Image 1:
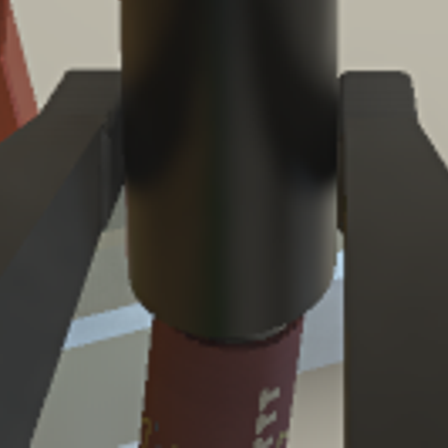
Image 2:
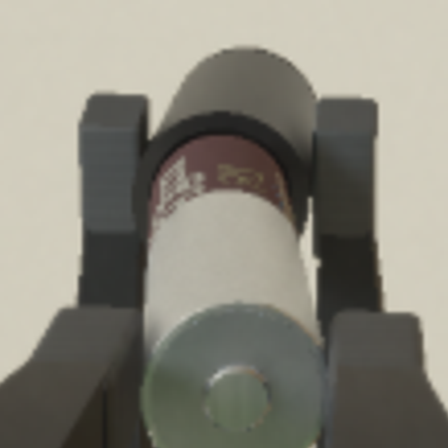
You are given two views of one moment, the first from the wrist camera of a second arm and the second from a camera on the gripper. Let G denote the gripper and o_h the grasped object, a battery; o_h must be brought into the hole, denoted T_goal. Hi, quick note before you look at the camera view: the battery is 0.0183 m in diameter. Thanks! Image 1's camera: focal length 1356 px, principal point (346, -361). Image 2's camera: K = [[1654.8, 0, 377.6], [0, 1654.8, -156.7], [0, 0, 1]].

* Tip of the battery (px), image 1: (231, 291)
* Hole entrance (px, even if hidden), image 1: (232, 260)
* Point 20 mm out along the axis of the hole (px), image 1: (234, 401)
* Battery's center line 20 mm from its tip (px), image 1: (214, 428)
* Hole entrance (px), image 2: (220, 199)
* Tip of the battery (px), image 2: (219, 201)
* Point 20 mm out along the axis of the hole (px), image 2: (206, 244)
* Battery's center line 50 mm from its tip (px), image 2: (231, 337)
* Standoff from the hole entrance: 5.4 mm
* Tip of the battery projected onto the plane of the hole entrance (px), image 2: (223, 190)
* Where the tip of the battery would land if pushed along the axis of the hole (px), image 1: (231, 253)
